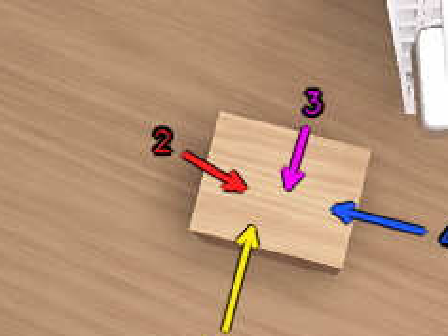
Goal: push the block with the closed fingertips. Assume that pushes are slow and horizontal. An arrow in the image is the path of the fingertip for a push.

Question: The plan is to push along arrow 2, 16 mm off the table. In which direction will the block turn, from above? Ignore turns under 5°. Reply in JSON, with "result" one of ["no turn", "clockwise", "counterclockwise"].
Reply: {"result": "no turn"}
